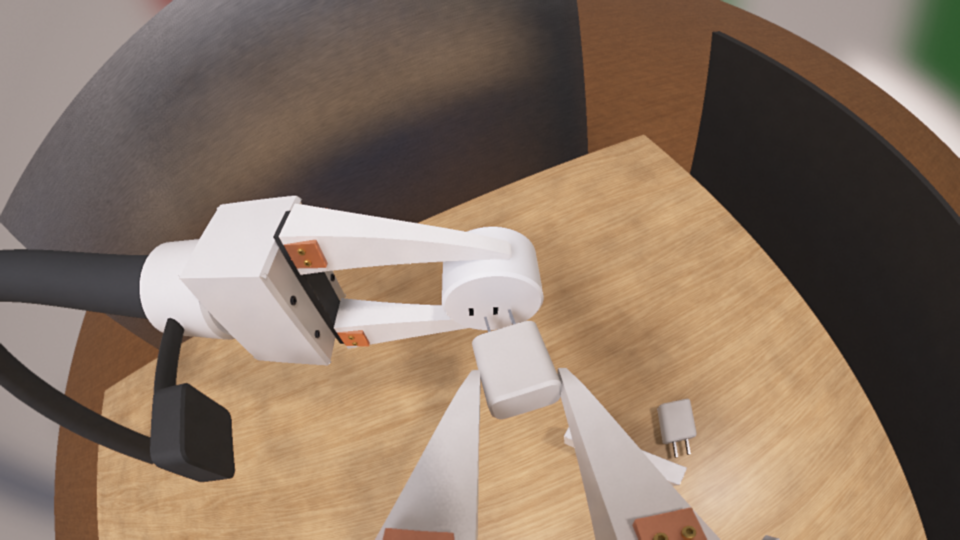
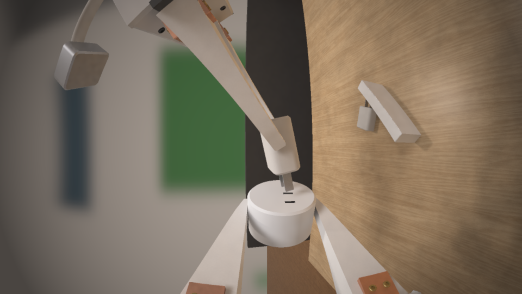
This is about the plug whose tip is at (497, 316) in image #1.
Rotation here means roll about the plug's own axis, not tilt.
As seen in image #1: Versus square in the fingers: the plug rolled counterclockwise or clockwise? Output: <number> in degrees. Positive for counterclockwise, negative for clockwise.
+11.3
